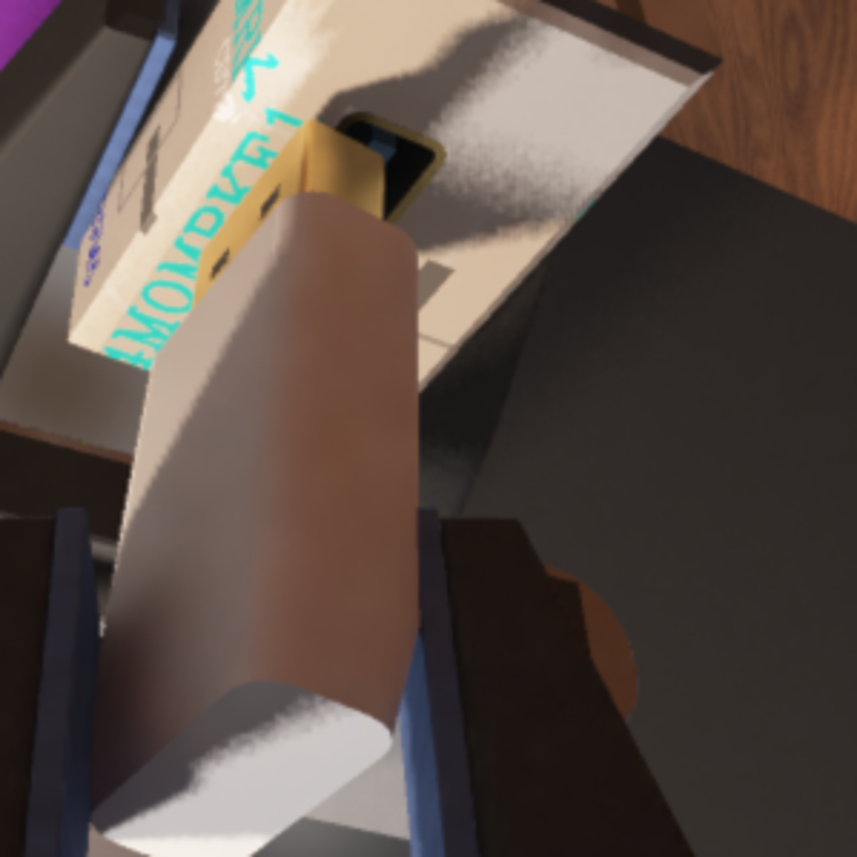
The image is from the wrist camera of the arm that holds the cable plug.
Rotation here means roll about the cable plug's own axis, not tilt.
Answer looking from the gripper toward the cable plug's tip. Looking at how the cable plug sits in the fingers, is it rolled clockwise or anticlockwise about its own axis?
Clockwise
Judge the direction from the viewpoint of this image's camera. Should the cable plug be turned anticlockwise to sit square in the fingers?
Yes
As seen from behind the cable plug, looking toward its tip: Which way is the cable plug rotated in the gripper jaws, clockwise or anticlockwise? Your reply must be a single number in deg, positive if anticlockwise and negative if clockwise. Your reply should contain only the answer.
-30
